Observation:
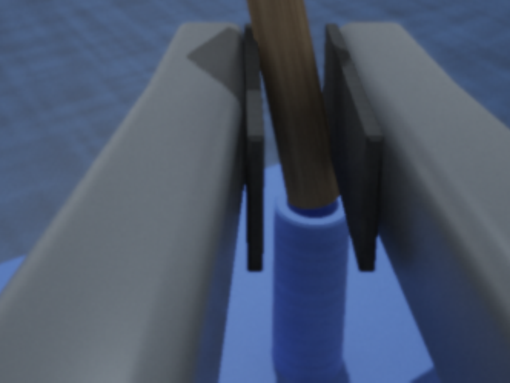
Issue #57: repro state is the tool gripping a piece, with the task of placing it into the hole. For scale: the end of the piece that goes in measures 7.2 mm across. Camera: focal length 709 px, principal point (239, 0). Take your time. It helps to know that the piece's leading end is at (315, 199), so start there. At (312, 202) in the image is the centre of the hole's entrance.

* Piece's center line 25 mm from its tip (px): (277, 10)
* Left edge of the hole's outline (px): (286, 200)
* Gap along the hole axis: 9.3 mm
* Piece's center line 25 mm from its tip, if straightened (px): (322, 17)
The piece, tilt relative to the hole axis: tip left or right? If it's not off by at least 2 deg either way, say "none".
Right
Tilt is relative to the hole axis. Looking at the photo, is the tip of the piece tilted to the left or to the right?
To the right.
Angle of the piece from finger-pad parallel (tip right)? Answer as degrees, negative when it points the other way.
12
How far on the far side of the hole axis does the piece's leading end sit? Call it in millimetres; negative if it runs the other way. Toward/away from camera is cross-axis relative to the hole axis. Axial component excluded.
-12.9
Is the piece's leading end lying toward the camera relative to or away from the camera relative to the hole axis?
Toward
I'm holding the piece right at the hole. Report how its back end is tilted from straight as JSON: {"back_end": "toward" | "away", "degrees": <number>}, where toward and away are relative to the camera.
{"back_end": "away", "degrees": 11}
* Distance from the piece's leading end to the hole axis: 12.9 mm
